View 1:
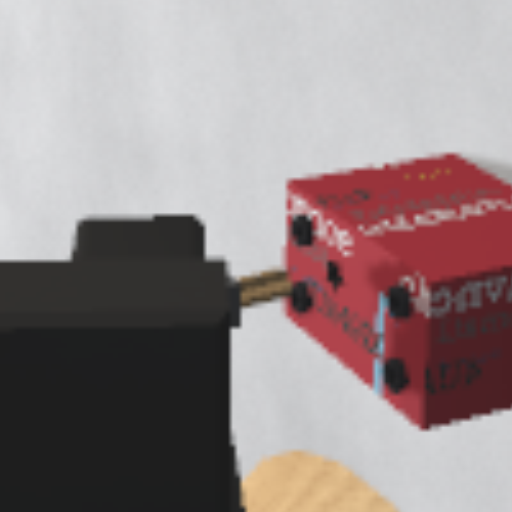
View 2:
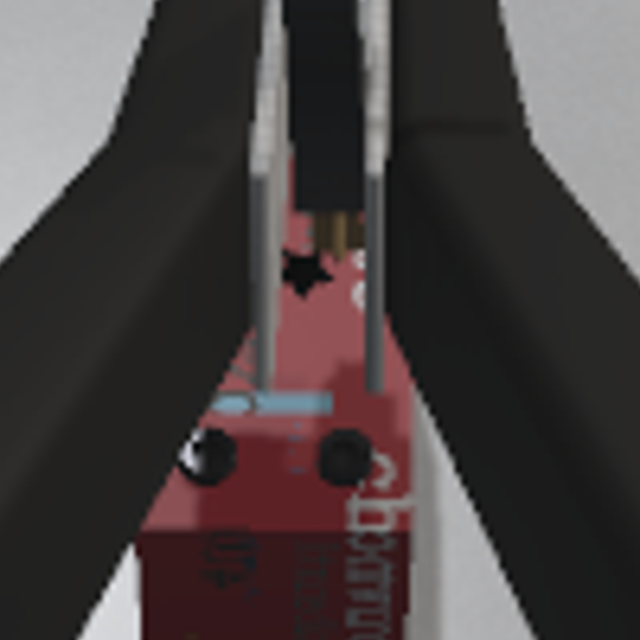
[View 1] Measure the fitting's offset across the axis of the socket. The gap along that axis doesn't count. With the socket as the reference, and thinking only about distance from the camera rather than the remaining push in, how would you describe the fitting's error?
Closer to the camera than the target
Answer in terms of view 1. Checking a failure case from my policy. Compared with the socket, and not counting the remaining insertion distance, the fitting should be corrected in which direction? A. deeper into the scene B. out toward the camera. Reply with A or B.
A
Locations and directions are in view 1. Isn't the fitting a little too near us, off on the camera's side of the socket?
Yes
